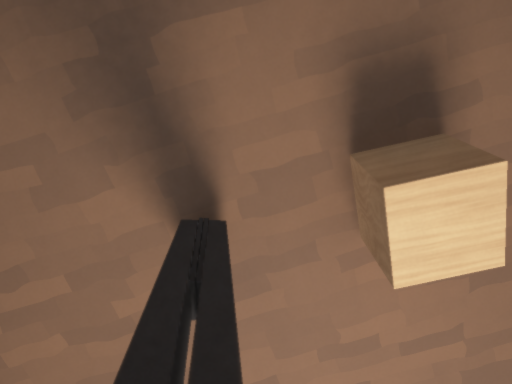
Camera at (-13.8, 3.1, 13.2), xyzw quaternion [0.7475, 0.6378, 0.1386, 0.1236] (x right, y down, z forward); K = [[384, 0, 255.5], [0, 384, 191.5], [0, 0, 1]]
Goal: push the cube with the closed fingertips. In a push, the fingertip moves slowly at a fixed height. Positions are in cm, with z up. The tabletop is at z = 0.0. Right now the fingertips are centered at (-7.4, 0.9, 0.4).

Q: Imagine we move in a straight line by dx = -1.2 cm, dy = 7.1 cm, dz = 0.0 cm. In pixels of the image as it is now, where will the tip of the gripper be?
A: (393, 174)

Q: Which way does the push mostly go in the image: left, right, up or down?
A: right

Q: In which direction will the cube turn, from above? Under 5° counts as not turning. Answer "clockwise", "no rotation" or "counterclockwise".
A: clockwise
